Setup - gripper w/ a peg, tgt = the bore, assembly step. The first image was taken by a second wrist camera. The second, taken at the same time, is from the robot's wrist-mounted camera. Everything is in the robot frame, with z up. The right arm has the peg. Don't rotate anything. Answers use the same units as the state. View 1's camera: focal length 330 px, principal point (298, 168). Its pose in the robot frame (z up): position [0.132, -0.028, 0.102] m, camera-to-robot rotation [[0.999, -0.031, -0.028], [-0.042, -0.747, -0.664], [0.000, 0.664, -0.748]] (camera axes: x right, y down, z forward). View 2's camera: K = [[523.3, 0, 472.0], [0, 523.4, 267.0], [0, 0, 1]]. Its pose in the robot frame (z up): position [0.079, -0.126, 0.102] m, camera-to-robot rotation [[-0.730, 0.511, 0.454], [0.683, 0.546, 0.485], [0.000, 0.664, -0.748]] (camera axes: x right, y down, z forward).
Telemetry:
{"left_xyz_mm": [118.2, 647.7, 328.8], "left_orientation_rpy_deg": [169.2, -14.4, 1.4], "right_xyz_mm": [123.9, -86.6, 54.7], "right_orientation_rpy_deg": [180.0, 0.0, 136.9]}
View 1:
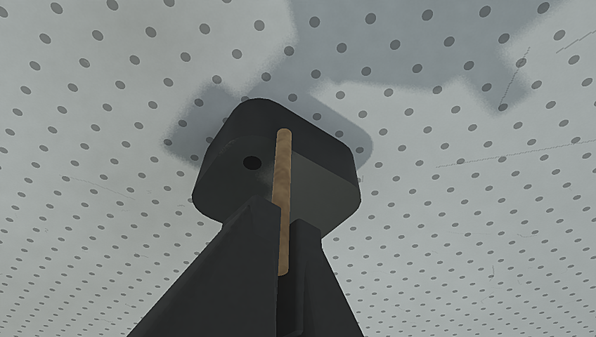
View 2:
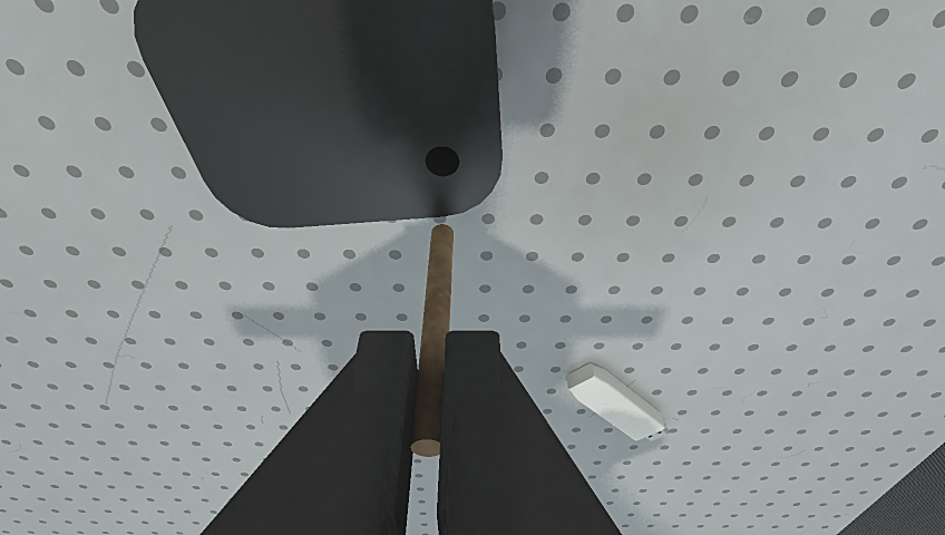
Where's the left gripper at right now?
[118.2, 647.7, 328.8]
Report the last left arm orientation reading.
[169.2, -14.4, 1.4]
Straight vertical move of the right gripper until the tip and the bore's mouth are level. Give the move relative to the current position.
[0.0, 0.0, -0.2]
